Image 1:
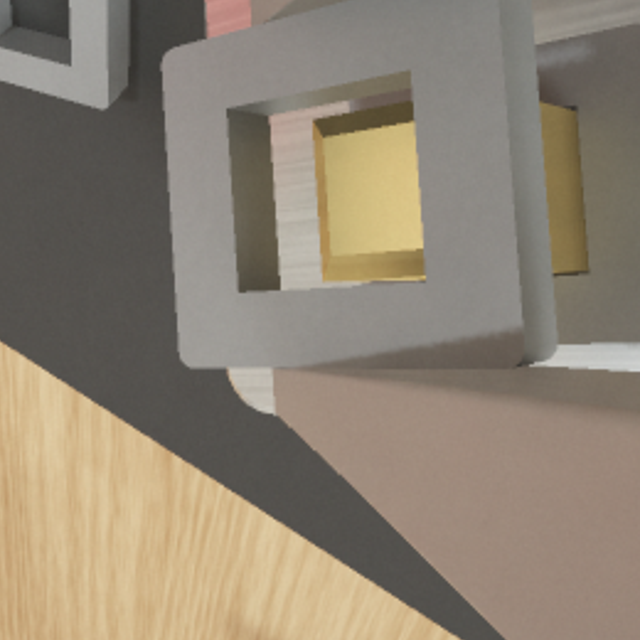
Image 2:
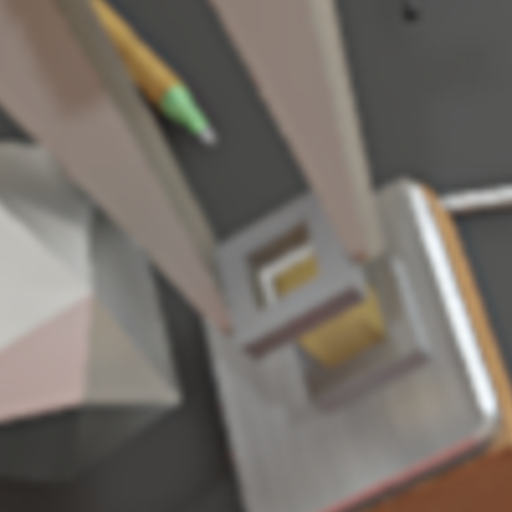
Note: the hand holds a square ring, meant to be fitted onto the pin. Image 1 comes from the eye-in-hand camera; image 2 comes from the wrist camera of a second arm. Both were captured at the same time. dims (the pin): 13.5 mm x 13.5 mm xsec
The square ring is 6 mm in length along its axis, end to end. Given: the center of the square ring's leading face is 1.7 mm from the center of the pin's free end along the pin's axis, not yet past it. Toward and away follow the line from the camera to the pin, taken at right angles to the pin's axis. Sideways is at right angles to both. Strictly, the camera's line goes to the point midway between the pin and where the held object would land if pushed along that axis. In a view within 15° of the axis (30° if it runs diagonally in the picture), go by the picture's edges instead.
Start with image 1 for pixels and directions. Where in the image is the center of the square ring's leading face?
(359, 192)
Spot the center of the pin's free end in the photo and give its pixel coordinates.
(384, 189)
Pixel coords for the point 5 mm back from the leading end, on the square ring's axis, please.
(327, 189)
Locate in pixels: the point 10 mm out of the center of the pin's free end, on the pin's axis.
(315, 182)
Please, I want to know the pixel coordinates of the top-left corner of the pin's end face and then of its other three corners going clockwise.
(323, 137), (443, 116), (452, 246), (330, 256)
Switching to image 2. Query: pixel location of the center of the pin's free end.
(300, 281)
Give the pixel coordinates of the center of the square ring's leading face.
(298, 281)
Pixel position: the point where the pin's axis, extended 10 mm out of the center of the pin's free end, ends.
(273, 257)
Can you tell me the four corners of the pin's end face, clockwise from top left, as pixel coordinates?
(275, 275), (315, 251), (326, 288), (285, 312)
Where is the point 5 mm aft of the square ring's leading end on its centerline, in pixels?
(284, 268)
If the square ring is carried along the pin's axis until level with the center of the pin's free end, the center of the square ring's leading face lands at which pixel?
(302, 285)
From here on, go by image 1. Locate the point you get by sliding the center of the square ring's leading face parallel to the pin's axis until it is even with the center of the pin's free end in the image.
(371, 193)
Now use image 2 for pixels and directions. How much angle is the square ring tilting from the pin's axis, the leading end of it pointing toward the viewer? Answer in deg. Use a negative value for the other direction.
1
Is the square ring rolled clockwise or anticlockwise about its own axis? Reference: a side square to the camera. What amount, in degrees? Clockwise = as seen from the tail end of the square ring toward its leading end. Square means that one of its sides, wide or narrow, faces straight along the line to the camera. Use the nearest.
Clockwise, 24°
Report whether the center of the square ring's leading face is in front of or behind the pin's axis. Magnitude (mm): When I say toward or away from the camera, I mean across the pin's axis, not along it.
In front, 1.1 mm
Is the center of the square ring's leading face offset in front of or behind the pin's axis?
In front
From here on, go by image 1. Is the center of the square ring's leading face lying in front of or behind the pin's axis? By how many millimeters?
Behind, 1.0 mm
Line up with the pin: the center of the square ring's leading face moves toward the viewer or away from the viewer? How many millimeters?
Toward, 1.0 mm
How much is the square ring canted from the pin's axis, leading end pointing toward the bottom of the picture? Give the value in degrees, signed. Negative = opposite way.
0
